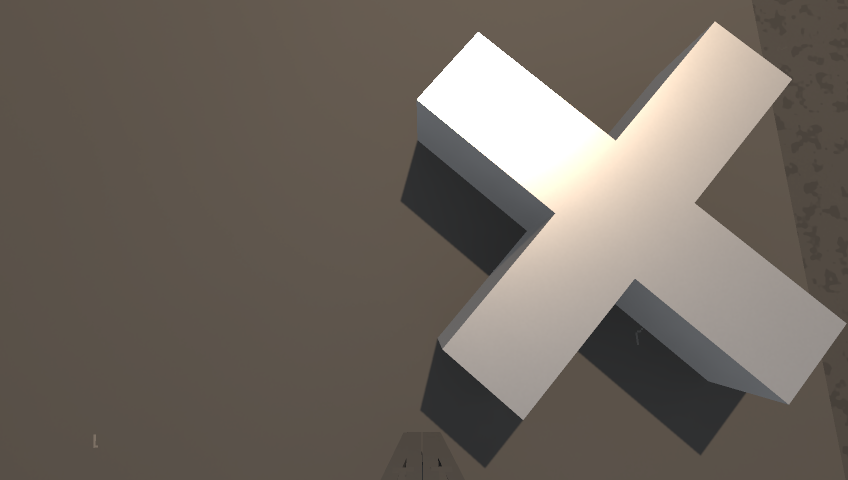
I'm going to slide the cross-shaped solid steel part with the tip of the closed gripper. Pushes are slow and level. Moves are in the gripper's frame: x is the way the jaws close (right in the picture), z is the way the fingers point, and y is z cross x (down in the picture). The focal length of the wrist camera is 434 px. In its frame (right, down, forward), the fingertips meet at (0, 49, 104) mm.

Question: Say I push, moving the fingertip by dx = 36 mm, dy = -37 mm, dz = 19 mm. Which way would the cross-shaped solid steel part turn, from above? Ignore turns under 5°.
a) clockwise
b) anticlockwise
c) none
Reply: c

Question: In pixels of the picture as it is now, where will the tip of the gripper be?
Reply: (563, 265)

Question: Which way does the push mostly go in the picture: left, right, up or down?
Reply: up

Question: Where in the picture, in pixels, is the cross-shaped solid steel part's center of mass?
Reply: (601, 218)
